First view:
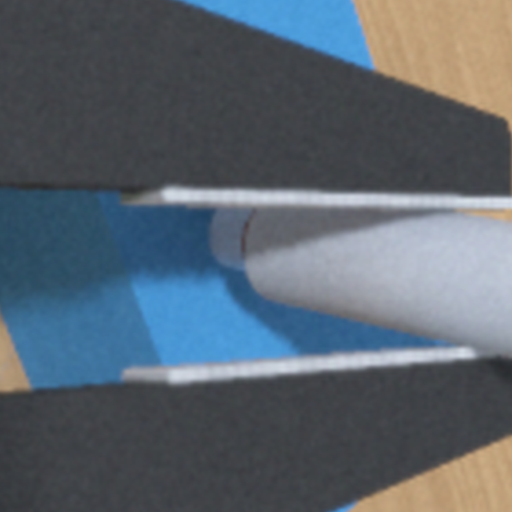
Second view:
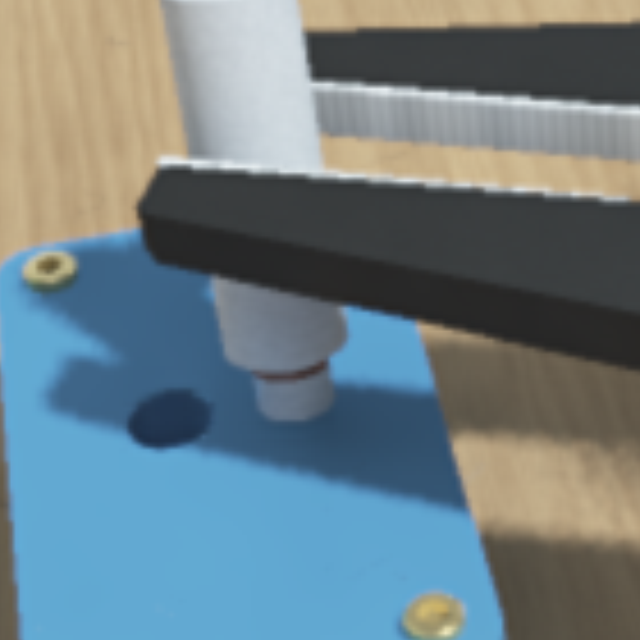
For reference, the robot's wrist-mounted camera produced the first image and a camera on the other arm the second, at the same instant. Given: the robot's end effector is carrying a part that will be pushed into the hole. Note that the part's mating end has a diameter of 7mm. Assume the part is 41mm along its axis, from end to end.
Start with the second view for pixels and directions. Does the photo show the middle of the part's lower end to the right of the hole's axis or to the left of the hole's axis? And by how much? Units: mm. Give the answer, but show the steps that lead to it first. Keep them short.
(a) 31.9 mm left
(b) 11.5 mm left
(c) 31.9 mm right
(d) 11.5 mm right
Tip at [297, 402], hole at [169, 418]
Gap along the axis ≈ 0.8 mm
Pushed straight in, it lands at [298, 409]
Its miss has a component of 128.3 px right
Scale that way ≈ 11.19 px/mm
Offset = 128.3 / 11.19 = 11.5 mm
Answer: d
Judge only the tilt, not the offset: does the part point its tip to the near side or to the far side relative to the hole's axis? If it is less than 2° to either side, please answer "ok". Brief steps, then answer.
If it were straight, the part would be seen about 49° from end-on
It's seen about 61° from end-on
Its rear end leans 61 - 49 = 12° to the far side, so its tip points to the near side
Answer: Near side
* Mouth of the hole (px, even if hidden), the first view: [313, 202]
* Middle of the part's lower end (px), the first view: [234, 230]
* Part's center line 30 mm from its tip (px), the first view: [498, 286]
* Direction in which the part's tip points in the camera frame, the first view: [-0.82, -0.15, 0.55]
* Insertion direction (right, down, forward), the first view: [-0.79, 0.04, 0.62]
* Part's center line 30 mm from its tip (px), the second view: [245, 98]
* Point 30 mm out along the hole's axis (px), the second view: [108, 150]
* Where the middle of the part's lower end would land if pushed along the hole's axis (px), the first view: [228, 230]
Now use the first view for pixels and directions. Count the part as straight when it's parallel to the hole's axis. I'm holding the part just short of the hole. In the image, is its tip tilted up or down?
Up
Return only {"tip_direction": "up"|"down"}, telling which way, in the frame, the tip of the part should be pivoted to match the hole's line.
{"tip_direction": "down"}
